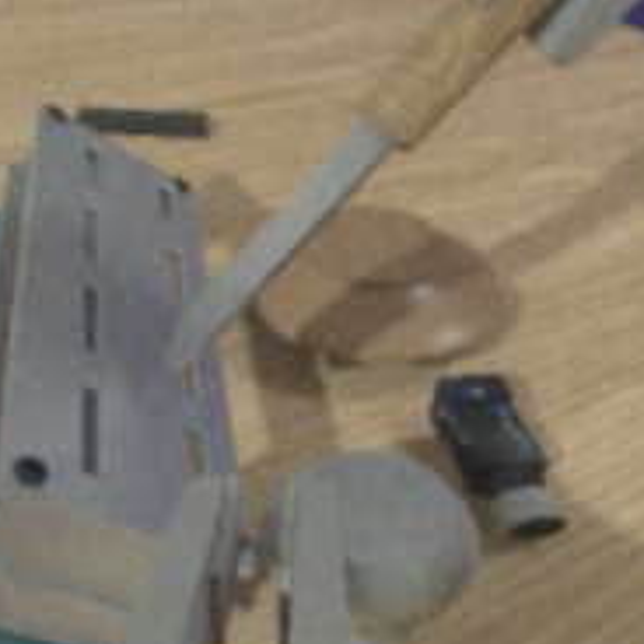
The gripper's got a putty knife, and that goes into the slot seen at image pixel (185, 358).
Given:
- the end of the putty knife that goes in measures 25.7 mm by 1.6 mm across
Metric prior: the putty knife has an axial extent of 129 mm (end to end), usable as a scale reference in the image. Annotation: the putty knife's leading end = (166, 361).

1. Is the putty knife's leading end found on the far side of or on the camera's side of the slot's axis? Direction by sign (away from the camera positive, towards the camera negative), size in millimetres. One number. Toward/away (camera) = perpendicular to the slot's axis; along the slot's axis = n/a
-19.3
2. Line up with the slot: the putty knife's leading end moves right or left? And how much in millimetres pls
right, 3.4 mm
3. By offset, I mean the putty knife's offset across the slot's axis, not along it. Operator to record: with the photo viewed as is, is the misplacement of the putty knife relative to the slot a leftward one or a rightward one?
Leftward
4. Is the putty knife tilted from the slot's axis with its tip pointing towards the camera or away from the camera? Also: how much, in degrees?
towards, 17°
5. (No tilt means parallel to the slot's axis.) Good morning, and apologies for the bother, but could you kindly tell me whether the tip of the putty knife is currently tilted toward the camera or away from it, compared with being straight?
Toward
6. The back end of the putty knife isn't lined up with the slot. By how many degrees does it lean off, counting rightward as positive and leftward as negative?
+7°
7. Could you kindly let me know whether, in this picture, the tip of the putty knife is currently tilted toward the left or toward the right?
The tip is tilted toward the left.
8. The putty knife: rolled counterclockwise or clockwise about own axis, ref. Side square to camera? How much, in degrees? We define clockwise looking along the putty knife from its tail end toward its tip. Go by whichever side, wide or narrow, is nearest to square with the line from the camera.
counterclockwise, 19°
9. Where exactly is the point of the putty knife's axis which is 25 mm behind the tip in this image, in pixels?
(238, 283)
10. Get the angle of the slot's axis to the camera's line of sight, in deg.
61°
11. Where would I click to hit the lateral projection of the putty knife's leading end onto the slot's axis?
(200, 339)
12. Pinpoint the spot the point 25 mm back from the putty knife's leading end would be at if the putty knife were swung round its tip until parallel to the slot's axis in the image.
(223, 282)
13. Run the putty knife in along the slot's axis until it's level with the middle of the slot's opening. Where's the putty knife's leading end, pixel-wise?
(152, 381)
